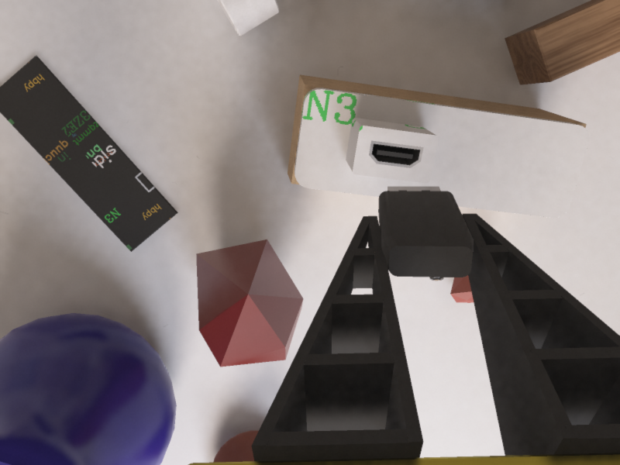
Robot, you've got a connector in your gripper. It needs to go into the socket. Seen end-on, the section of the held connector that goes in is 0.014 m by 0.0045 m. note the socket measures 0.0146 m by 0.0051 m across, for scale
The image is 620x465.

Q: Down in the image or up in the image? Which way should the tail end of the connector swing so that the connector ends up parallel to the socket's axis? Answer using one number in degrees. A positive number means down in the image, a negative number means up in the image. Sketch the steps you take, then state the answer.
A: Tip at [412, 194]
30 mm back along its center line: [423, 235]
If it were straight, that would be at [443, 228]
The difference has a component of 7.1 px down in the image
At about 4.16 px/mm, that's 7.1 / 4.16 = 1.7 mm
Its tail end leans asin(1.7 / 30) = 3° that way, so its tip points up in the image
So: -3
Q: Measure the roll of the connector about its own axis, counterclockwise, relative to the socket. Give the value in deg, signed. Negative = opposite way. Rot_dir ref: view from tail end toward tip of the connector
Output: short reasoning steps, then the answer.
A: Across its tip, its midline runs from [387, 194] to [438, 194]
Matched to the socket, that would run from [387, 190] to [437, 198]
So it's rolled about 9° counterclockwise
So: 9
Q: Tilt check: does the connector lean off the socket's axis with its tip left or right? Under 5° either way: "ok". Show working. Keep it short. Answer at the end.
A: Tip at [412, 194]
30 mm back along its center line: [423, 235]
If it were straight, that would be at [443, 228]
The difference has a component of 18.8 px left
At about 4.32 px/mm, that's 18.8 / 4.32 = 4.4 mm
Its tail end leans asin(4.4 / 30) = 8° that way, so its tip points right
So: Right
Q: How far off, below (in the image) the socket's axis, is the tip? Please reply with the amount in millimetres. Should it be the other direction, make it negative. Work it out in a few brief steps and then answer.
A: Tip at [412, 194], socket at [395, 155]
Gap along the axis ≈ 20.1 mm
Pushed straight in, it lands at [397, 177]
Its miss has a component of 22.2 px down in the image
Scale that way ≈ 3.21 px/mm
Offset = 22.2 / 3.21 = 6.9 mm
So: 6.9
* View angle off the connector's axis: 19°
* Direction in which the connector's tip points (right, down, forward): [0.08, -0.38, 0.92]
